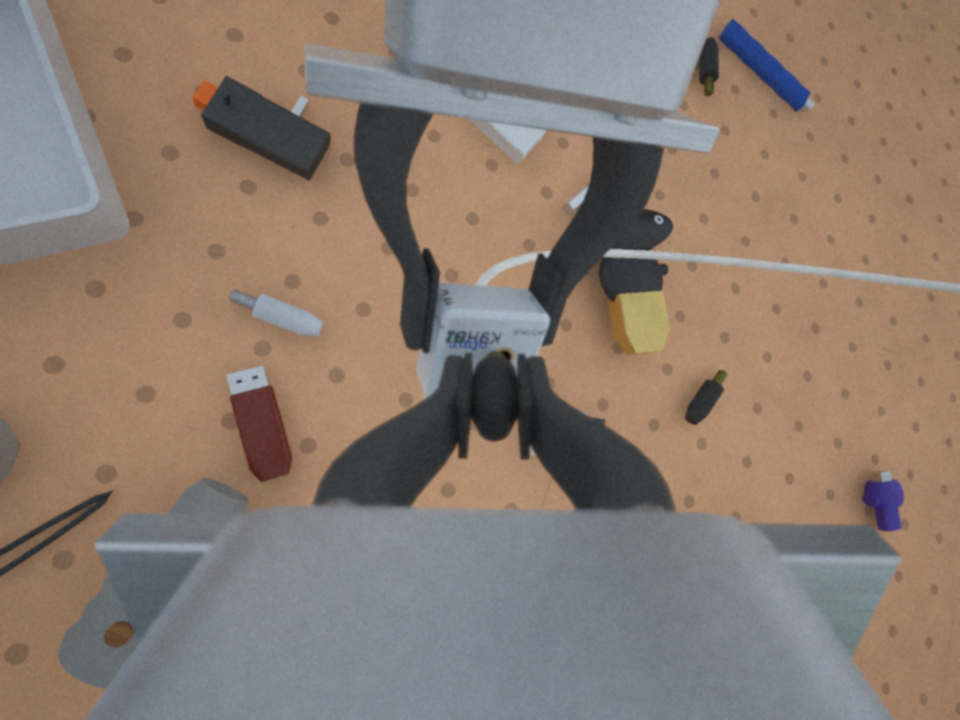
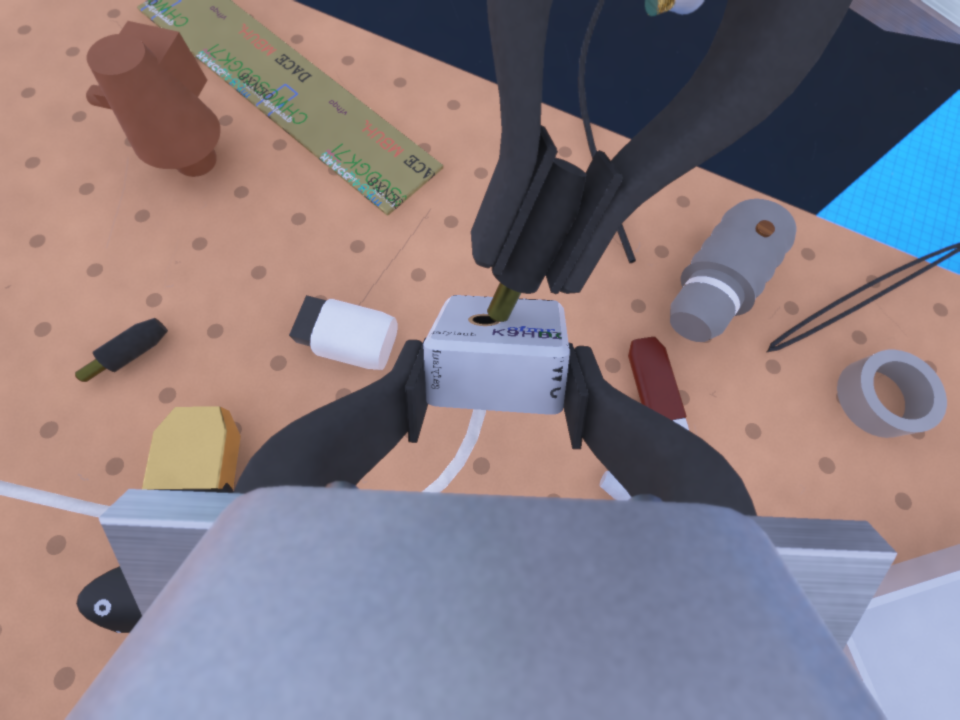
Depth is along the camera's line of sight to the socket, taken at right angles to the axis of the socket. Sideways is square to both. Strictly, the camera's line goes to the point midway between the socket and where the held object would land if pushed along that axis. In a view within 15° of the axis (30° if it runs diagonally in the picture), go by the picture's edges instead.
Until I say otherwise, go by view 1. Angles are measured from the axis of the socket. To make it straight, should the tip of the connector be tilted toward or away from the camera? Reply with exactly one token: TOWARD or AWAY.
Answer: TOWARD
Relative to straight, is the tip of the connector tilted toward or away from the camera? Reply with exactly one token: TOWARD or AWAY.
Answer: AWAY
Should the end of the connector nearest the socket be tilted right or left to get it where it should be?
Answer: left
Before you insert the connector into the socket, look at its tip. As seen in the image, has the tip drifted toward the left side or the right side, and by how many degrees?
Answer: The right side, 10.9 degrees
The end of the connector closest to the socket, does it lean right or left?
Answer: It leans right.
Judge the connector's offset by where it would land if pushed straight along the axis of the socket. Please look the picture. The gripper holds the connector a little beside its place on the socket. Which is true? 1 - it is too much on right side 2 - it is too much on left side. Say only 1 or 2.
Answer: 2
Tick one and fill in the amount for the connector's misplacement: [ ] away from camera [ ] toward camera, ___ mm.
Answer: Toward camera, 2 mm
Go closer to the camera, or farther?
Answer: Farther.
